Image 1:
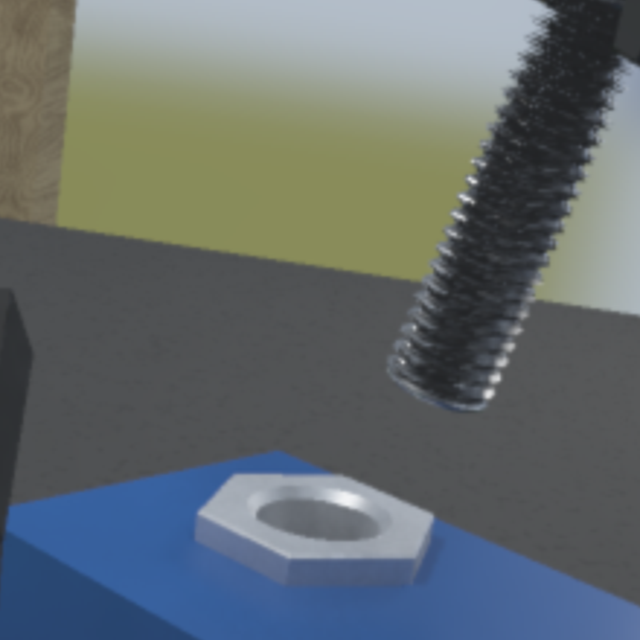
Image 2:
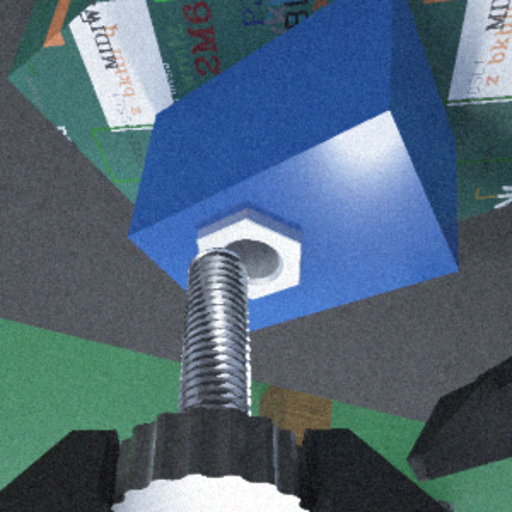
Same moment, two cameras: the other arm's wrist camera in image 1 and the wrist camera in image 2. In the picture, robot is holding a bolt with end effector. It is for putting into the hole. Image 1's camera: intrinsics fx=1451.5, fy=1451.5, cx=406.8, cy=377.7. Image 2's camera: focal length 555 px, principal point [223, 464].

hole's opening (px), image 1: [320, 512]
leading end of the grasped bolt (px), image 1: [435, 389]
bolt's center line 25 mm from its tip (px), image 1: [503, 230]
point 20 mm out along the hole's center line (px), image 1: [340, 374]
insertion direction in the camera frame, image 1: [-0.15, 0.95, 0.26]
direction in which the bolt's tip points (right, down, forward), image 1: [-0.37, 0.88, 0.29]
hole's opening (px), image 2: [249, 263]
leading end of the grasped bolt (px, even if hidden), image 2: [218, 271]
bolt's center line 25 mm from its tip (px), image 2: [216, 341]
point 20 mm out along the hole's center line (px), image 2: [242, 320]
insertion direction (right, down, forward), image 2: [0.12, -0.93, 0.34]
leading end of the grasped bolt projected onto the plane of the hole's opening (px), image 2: [226, 221]
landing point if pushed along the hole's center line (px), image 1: [416, 499]
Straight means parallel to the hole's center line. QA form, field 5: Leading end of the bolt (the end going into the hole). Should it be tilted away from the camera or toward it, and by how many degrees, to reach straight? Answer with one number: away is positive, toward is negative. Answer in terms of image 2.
-12°
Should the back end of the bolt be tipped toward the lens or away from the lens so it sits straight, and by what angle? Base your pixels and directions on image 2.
Away from the lens, 12°
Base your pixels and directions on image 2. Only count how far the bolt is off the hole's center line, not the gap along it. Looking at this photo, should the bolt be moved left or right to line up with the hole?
It should be moved right.
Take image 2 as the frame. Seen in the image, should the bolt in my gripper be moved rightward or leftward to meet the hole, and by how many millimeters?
Rightward, 8.4 mm
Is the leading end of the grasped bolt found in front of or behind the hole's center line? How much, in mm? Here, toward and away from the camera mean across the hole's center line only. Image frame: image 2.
15.4 mm in front
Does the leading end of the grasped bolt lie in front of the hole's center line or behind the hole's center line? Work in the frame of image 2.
in front
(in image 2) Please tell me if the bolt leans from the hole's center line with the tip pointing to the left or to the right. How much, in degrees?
5 deg left
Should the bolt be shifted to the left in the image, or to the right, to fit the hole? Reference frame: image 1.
It should be shifted to the left.
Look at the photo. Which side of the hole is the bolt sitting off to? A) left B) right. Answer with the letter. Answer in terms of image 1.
B
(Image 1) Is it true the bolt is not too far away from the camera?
No
